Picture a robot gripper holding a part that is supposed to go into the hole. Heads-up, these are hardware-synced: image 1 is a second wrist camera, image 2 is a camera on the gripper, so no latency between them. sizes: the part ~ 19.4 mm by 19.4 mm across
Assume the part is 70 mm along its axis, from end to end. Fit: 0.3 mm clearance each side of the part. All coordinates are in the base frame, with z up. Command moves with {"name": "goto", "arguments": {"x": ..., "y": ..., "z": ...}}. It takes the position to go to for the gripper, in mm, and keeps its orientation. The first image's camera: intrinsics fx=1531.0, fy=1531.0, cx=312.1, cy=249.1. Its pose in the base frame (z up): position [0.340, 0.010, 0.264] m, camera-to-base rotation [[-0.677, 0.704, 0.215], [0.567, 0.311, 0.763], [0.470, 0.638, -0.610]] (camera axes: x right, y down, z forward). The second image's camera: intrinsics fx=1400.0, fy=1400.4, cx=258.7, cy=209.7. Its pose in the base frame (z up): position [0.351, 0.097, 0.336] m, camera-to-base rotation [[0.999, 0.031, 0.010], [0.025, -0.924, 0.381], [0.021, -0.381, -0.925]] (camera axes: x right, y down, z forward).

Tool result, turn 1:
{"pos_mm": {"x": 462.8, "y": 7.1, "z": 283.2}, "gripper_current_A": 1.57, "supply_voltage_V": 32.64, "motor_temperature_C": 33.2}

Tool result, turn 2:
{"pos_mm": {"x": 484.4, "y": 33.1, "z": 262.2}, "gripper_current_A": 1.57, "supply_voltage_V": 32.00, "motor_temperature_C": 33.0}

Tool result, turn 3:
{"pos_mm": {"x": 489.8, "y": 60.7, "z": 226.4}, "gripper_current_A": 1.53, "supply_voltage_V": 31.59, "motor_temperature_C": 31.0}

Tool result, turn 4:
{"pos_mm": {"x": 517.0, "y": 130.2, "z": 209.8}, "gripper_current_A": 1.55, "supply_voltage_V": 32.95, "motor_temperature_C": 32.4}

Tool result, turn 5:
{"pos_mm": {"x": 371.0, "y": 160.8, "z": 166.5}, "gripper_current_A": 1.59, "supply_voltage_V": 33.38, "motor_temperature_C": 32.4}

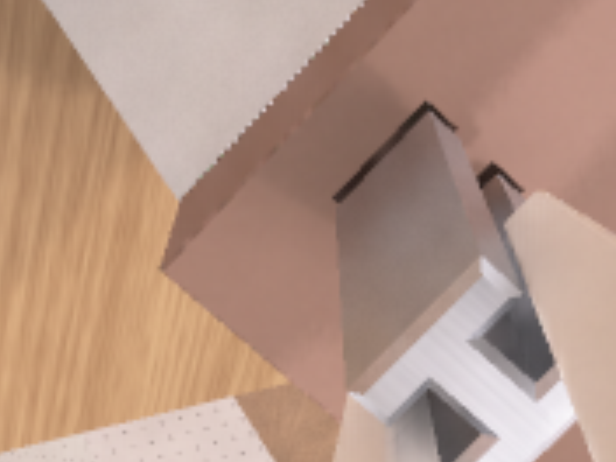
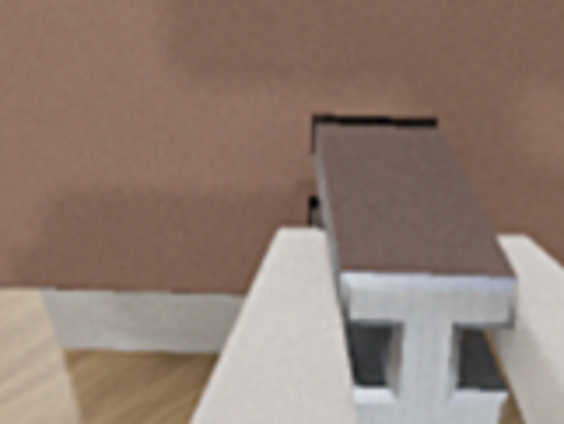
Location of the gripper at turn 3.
{"x": 489.8, "y": 60.7, "z": 226.4}
